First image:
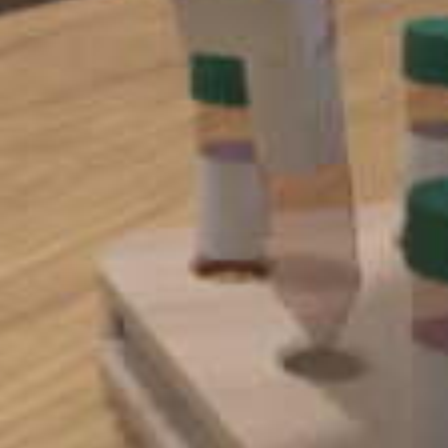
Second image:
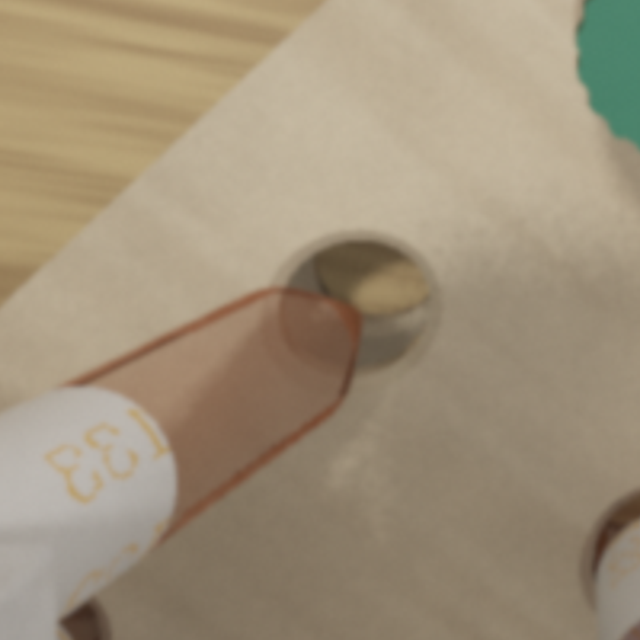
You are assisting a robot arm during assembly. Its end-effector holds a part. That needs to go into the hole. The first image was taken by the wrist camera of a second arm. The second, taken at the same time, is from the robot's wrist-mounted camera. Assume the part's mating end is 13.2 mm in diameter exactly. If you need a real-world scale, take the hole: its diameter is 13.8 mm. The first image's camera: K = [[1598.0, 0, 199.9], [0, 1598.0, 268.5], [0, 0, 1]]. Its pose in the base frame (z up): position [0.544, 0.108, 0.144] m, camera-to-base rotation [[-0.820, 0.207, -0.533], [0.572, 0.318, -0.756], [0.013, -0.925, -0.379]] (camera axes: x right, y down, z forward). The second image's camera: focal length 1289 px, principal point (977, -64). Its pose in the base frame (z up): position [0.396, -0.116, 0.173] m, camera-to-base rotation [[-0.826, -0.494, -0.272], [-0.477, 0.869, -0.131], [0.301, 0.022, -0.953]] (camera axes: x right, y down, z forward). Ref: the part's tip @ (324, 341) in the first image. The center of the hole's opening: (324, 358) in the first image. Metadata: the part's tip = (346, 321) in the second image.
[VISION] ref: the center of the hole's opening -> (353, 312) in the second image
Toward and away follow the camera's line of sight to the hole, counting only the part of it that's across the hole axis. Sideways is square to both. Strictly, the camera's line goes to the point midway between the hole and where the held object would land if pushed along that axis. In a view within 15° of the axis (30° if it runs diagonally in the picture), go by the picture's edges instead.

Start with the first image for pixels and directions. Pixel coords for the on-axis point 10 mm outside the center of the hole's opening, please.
(327, 301)

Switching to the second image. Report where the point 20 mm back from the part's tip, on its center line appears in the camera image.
(225, 394)

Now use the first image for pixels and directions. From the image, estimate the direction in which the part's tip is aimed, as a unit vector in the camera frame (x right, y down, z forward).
[0.14, 0.78, 0.61]

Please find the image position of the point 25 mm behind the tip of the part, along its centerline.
(309, 215)

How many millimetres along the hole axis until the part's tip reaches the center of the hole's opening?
3.2 mm

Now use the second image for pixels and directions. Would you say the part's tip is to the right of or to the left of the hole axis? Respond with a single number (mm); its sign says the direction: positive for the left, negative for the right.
+0.2

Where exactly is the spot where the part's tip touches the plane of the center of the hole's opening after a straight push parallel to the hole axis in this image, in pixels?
(351, 311)

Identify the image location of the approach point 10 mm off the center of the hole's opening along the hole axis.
(335, 344)

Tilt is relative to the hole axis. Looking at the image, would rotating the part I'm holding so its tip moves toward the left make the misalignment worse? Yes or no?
No

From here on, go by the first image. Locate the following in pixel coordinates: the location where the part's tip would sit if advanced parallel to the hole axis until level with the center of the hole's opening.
(323, 359)
